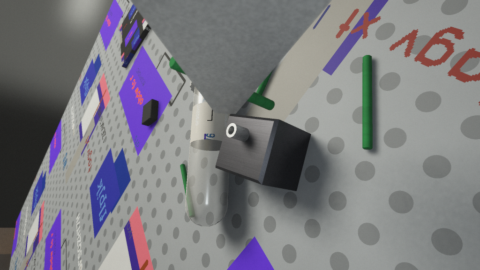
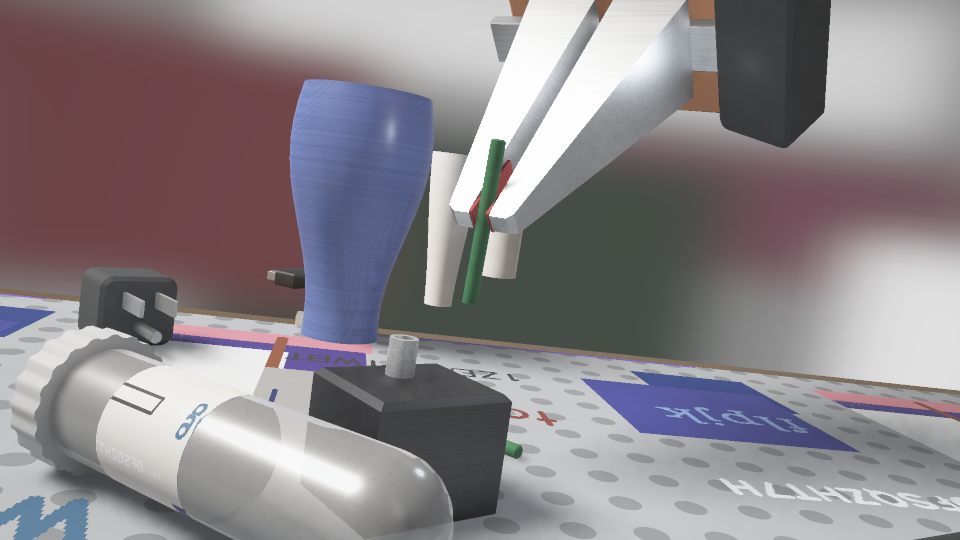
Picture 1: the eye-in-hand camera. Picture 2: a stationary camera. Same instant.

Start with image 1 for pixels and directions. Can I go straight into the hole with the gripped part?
Not yet. Shift the gripped part 17.8 mm toward the bottom of the picture and 26.8 mm away from the viewer. Then push it straight in.

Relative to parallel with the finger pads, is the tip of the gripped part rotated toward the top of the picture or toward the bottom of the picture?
Up
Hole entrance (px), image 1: (231, 130)
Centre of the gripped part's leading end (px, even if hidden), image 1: (271, 105)
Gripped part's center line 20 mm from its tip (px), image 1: (238, 90)
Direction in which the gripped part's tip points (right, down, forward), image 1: [0.70, 0.21, 0.68]
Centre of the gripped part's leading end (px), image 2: (469, 304)
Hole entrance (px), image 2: (404, 337)
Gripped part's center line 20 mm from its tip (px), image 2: (481, 237)
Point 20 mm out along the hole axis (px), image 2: (414, 261)
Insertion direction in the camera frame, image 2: [-0.14, 0.98, 0.10]
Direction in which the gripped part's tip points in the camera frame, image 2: [-0.18, 0.98, 0.12]
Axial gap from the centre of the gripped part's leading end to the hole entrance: 6.6 mm
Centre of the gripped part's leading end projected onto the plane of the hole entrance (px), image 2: (466, 326)
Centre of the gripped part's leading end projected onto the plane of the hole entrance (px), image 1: (280, 110)
